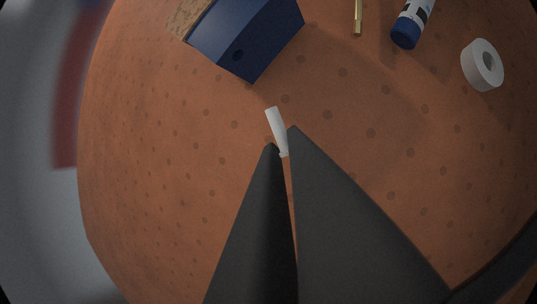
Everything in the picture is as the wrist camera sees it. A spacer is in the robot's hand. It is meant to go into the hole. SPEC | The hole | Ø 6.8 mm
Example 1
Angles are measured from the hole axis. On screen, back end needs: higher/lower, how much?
Higher, 27°
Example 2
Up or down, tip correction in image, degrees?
Down 27°
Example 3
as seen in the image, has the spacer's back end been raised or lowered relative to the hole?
it's been lowered.
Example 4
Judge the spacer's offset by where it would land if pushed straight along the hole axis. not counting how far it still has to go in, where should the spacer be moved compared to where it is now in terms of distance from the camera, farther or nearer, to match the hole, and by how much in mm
nearer, 10.1 mm
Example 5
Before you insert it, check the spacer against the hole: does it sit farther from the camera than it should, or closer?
Farther
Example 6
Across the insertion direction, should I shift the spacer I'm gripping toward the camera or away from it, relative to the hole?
I should shift it toward the camera.
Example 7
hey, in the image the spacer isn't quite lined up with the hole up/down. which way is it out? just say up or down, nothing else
down
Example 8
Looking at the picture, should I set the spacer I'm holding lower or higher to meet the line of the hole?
higher
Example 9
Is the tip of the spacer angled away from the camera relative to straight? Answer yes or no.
no
